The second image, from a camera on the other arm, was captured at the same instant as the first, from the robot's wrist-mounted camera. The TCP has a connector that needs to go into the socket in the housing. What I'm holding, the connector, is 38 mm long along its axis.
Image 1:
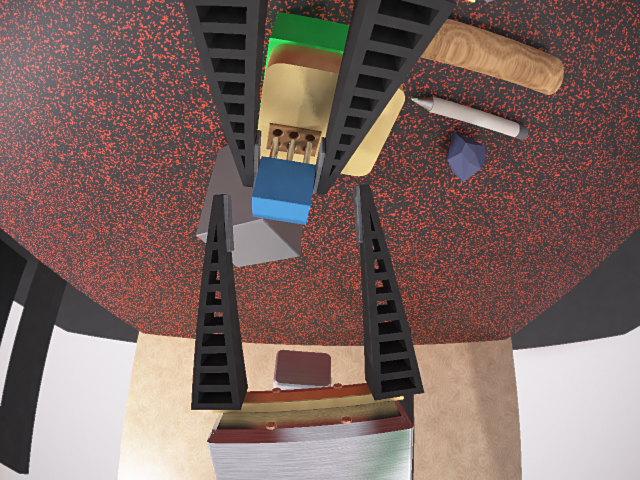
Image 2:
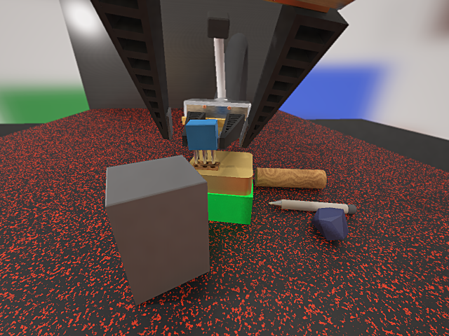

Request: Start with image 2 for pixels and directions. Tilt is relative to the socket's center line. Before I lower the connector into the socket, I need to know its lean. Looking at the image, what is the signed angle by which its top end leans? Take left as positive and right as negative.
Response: 4°

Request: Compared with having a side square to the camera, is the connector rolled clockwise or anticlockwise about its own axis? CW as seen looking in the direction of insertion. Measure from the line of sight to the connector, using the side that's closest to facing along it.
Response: clockwise

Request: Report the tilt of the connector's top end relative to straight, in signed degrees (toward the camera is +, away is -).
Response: +4°

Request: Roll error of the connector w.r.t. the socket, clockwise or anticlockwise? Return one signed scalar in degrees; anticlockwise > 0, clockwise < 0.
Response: 3

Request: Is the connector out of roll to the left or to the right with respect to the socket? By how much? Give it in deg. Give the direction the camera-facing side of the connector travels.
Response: 3° right

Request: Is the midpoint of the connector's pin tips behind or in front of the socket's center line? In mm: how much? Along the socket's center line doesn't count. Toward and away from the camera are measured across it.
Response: 0.1 mm in front
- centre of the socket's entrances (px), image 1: [292, 141]
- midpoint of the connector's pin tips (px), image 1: [292, 146]
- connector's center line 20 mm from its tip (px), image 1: [286, 179]
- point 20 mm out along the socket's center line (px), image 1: [289, 170]
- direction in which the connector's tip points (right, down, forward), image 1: [0.10, -0.88, 0.46]
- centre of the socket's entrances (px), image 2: [205, 164]
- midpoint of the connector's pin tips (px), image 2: [205, 160]
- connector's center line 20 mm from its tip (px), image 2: [203, 141]
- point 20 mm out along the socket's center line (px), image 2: [205, 144]
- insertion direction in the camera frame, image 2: [-0.02, 0.90, 0.43]
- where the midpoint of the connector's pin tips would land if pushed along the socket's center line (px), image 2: [205, 164]
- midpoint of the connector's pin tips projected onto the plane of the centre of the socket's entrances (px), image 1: [292, 141]
